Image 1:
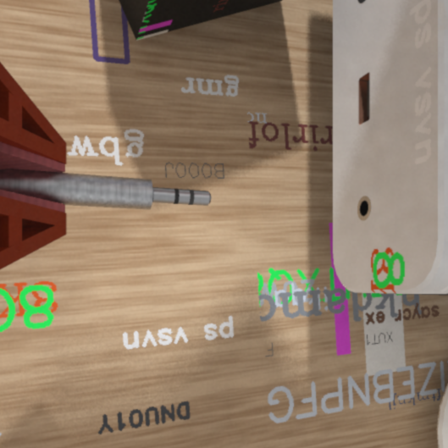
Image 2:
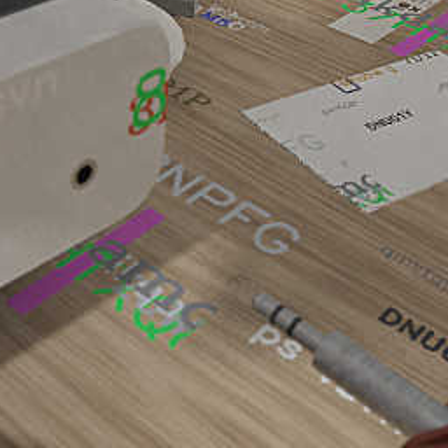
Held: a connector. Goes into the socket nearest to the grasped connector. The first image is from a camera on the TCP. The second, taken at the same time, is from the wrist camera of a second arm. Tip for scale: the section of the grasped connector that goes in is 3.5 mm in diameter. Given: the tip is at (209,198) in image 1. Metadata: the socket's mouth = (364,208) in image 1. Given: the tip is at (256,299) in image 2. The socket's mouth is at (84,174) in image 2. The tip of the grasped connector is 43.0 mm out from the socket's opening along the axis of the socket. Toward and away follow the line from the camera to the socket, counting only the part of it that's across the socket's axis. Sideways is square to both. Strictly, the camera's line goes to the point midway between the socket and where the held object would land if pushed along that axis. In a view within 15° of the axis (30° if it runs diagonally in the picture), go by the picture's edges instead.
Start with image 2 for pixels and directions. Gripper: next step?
It's lined up and straight, so slide it straight in.

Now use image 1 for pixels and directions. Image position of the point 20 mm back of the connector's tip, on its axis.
(122,192)

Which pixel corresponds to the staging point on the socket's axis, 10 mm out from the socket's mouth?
(331,206)

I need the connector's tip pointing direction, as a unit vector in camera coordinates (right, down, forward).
[0.92, 0.00, 0.38]

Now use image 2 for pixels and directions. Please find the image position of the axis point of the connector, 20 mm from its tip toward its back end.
(358,373)

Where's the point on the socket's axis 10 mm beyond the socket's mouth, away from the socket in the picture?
(119,199)

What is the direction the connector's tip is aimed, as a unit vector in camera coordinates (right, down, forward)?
[-0.68, -0.38, 0.63]

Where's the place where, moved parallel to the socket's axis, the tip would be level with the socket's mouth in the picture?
(84,175)

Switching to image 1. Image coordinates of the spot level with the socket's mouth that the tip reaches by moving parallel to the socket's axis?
(363,208)

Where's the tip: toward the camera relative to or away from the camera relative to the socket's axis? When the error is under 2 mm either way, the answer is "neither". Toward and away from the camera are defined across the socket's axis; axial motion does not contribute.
neither
